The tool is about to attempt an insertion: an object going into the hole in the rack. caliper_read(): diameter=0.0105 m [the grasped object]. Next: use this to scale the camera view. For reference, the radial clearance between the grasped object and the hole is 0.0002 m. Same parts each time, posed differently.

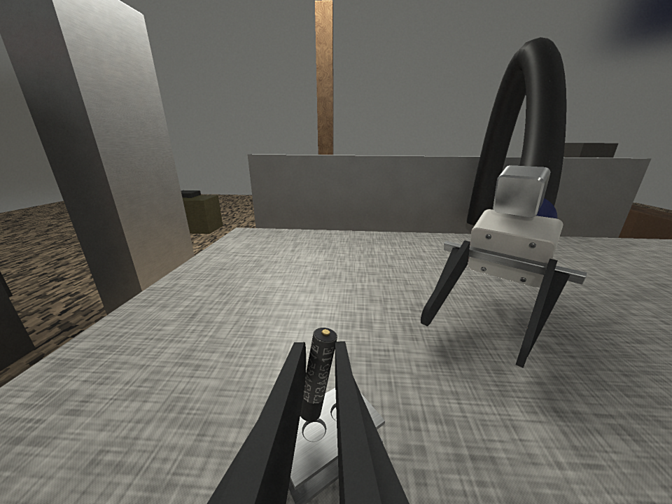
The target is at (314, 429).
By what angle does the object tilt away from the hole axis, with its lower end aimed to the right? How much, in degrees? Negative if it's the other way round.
-11
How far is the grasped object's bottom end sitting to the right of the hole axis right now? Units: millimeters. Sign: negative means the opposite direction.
-1.7
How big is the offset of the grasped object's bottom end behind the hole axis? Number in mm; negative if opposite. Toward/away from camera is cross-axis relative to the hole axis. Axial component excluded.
-0.4
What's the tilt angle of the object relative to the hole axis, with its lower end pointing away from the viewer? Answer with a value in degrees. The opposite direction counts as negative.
-3
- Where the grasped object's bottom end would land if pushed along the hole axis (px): (310, 430)
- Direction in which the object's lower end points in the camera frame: [-0.18, 0.94, 0.30]

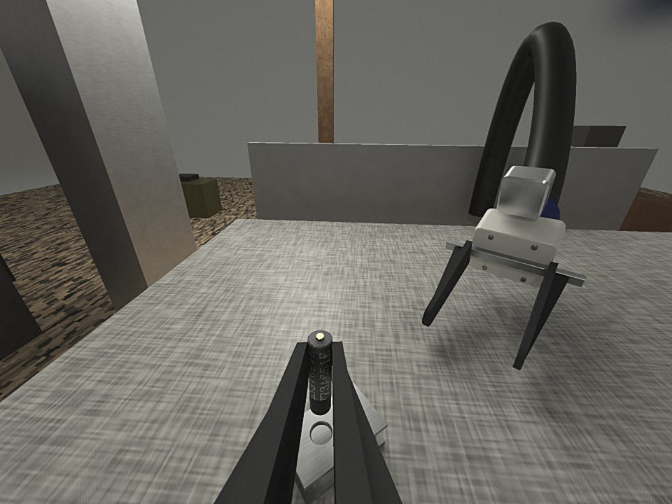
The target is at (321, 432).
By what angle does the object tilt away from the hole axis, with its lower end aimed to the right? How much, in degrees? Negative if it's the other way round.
-1
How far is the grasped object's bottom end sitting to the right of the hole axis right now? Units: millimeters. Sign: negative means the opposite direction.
0.1
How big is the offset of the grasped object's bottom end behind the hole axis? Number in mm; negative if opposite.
0.2
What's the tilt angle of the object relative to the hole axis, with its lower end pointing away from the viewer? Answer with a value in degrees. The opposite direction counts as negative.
1
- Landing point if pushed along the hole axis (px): (321, 432)
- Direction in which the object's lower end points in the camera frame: [-0.03, 0.90, 0.44]

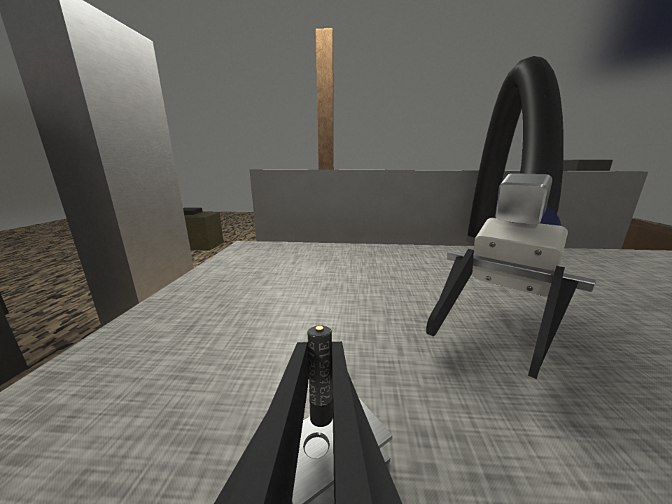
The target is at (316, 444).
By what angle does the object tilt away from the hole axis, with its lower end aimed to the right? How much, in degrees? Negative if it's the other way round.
0
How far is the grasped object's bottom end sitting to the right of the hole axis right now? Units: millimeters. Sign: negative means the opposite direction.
2.6
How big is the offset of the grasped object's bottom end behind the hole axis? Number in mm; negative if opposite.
4.2
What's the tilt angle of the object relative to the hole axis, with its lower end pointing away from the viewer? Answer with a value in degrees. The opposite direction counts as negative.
-7
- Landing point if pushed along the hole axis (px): (321, 435)
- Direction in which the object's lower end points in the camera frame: [0.01, 0.98, 0.19]

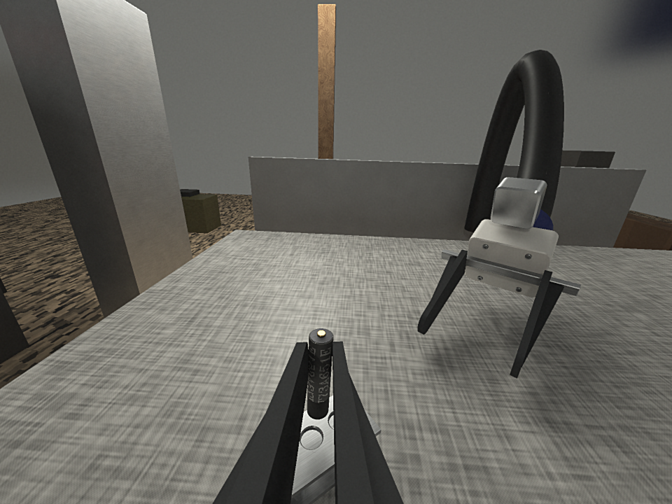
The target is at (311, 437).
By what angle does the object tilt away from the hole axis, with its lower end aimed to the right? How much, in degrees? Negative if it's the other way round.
-2
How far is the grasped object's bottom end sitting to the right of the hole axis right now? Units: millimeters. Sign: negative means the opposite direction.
3.2
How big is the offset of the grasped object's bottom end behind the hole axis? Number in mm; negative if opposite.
0.6
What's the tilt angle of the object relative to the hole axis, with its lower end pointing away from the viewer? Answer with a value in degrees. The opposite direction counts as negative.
0
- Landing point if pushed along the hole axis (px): (317, 435)
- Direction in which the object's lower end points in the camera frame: [-0.06, 0.93, 0.36]

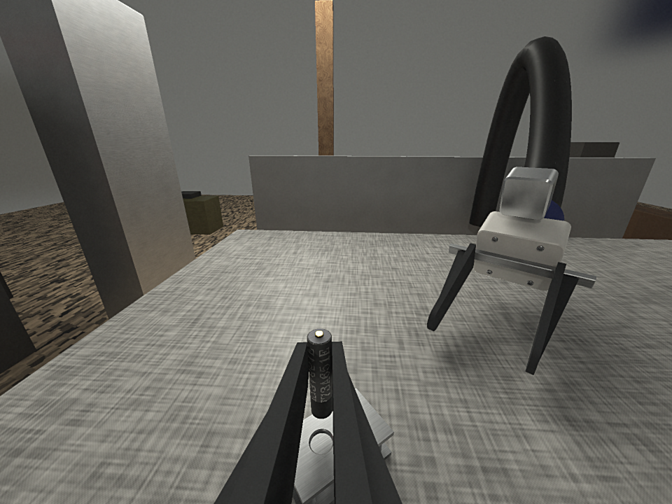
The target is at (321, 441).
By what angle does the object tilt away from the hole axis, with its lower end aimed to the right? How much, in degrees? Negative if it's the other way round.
0
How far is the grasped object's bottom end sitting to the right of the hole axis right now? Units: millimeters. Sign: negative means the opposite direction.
0.8
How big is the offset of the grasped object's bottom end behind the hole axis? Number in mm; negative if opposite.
6.1
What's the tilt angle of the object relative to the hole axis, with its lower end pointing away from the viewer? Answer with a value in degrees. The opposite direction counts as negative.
0
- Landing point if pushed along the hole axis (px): (322, 428)
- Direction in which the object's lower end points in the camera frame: [0.00, 0.93, 0.37]

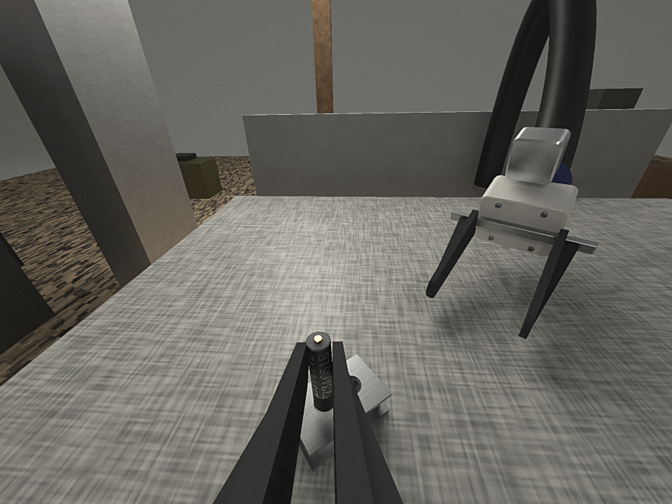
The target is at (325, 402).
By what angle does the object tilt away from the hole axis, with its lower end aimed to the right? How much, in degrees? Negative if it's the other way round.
1
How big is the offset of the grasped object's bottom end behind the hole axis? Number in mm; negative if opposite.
-4.1
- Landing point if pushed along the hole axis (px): (325, 410)
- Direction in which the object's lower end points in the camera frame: [0.03, 0.86, 0.50]

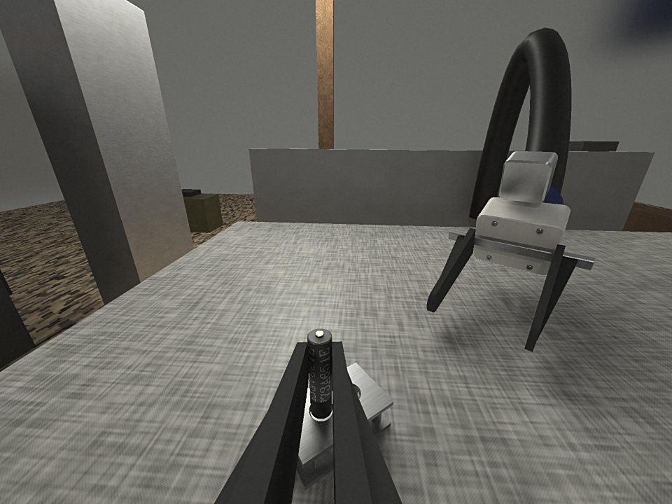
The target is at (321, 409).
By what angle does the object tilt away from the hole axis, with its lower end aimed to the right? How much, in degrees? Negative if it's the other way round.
0
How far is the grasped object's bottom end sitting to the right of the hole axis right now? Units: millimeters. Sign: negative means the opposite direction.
0.0
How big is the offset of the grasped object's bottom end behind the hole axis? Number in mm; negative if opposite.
0.0
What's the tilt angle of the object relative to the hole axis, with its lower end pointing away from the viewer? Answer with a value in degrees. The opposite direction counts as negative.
0
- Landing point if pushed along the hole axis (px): (321, 409)
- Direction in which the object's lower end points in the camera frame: [-0.01, 0.93, 0.37]

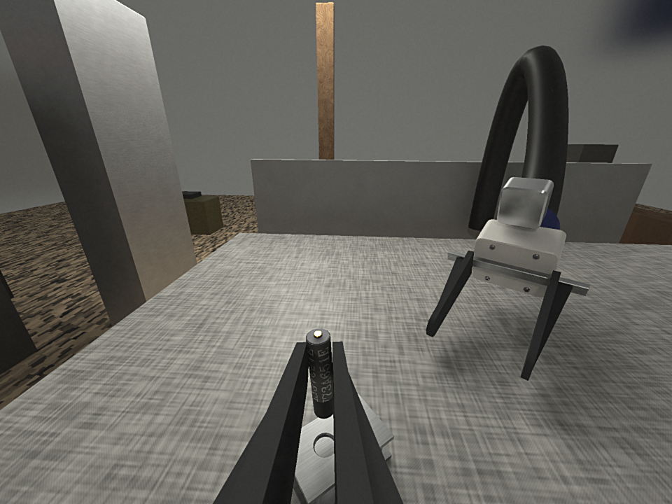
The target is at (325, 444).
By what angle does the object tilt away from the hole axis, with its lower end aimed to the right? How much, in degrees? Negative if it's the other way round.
3
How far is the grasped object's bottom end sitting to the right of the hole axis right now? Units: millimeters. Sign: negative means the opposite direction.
0.1
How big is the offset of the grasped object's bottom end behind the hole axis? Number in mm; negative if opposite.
2.5
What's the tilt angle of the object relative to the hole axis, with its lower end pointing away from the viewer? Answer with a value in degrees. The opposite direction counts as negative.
0
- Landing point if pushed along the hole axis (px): (325, 439)
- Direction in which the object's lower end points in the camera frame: [0.04, 0.93, 0.38]
